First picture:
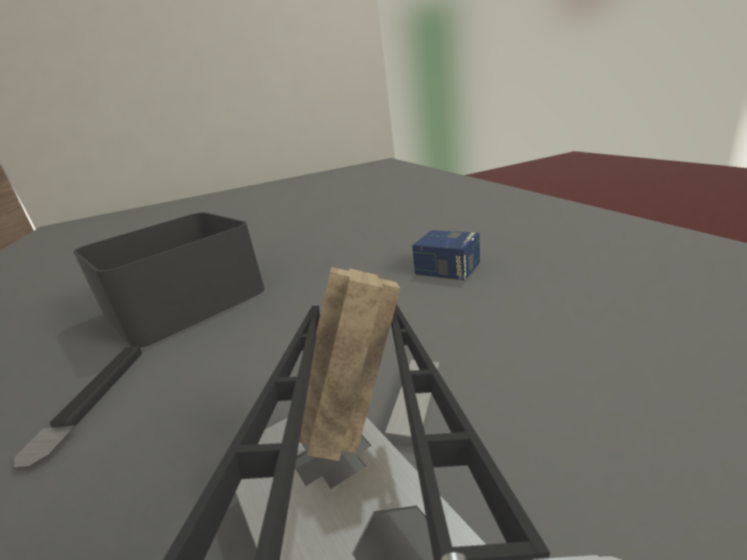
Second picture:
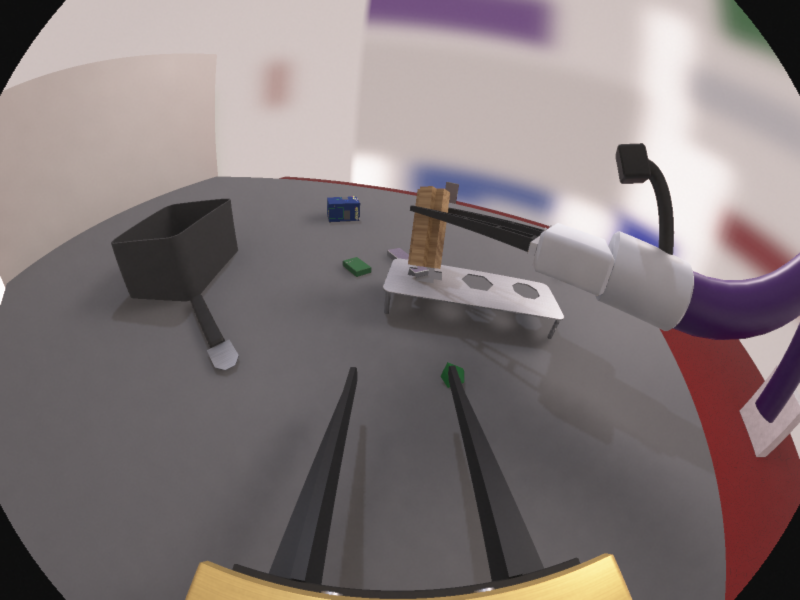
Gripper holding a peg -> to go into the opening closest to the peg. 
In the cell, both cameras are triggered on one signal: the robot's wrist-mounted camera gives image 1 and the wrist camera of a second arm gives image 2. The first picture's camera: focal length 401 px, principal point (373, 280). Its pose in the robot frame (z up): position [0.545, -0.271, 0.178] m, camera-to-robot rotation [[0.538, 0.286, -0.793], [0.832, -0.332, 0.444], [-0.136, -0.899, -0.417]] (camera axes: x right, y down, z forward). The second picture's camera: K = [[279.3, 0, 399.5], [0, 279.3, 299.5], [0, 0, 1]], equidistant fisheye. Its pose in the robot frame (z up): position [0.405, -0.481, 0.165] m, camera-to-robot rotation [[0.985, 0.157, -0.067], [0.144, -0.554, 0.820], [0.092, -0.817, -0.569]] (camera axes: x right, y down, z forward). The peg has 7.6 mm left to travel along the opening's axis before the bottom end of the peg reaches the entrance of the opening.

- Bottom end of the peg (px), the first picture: (325, 438)
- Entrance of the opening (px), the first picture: (331, 452)
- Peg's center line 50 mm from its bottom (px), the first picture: (349, 338)
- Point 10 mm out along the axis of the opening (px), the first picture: (327, 437)
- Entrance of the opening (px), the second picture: (425, 273)
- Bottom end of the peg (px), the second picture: (424, 266)
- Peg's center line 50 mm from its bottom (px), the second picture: (430, 217)
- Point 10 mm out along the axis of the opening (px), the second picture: (426, 264)
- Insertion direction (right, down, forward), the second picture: [-0.09, 0.82, 0.57]
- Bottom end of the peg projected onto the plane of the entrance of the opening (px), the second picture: (423, 273)
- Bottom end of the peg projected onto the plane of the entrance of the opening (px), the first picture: (328, 449)
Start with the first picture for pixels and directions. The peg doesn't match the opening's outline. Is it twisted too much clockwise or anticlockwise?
clockwise
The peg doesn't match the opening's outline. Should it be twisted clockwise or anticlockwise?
anticlockwise
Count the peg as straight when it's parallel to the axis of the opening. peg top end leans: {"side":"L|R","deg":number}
{"side":"R","deg":25}
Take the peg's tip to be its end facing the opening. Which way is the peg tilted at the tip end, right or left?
Left
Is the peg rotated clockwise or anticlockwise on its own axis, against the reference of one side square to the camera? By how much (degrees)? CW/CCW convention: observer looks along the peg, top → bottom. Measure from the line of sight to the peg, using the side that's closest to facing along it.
Anticlockwise, 5°
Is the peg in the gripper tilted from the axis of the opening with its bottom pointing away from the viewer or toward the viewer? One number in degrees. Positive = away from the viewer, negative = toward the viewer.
-9
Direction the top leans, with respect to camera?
Away from the camera.
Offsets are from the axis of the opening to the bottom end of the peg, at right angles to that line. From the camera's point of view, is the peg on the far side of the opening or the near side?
The far side
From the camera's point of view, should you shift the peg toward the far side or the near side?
The near side
